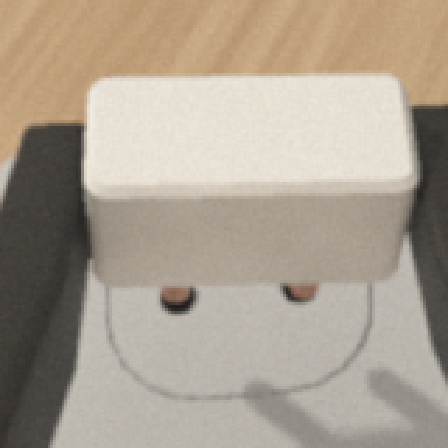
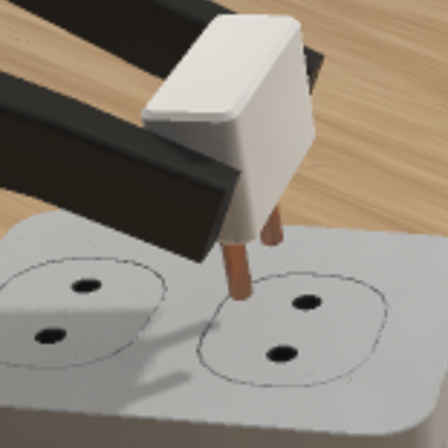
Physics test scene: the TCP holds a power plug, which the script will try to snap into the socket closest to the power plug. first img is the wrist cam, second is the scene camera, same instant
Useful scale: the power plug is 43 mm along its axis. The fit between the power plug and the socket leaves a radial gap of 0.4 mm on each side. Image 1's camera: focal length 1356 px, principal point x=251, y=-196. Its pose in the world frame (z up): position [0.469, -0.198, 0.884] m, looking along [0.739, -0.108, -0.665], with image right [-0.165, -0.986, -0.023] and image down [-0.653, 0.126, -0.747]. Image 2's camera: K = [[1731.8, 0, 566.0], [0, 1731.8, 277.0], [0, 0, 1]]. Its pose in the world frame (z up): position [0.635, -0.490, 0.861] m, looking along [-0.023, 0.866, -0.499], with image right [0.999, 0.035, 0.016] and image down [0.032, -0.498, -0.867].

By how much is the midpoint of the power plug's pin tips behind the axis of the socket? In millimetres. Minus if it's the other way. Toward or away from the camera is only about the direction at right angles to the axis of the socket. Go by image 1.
-6.3

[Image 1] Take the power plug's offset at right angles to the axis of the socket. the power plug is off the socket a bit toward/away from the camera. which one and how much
toward, 6.3 mm

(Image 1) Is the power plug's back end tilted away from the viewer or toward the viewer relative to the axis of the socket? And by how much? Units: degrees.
3.1° toward

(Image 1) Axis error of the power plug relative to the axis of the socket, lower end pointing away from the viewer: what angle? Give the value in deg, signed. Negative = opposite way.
3.1

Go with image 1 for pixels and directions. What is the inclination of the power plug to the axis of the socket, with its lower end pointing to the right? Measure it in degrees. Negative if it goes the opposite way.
-3.3

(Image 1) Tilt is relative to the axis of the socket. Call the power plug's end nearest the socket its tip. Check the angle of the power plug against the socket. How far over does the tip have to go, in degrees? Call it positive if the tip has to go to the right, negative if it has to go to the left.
+3.3°

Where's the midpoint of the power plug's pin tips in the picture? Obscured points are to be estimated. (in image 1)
x=240, y=288

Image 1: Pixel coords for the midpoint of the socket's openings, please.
x=239, y=291

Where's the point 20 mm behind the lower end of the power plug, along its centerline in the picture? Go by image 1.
x=244, y=220

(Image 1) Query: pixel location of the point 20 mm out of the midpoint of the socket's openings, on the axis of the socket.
x=235, y=222

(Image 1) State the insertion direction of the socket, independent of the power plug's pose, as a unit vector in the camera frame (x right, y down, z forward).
[0.02, 0.75, 0.66]

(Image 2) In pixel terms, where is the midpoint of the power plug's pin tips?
x=257, y=268

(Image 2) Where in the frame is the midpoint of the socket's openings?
x=294, y=327

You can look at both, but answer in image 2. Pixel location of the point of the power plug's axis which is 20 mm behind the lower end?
x=242, y=175

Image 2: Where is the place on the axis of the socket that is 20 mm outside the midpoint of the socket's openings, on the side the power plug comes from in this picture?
x=288, y=235

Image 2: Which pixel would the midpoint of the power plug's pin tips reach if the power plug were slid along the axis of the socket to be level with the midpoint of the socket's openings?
x=262, y=325

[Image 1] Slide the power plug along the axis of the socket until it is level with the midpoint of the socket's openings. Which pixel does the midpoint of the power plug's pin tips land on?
x=242, y=330

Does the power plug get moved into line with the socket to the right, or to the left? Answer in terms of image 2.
right

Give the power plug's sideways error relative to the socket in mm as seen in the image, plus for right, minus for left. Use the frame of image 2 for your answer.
-6.1 mm

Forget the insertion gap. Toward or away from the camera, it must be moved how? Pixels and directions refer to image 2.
Toward the camera

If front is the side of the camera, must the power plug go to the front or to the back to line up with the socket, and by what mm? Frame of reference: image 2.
To the front, 1.8 mm.
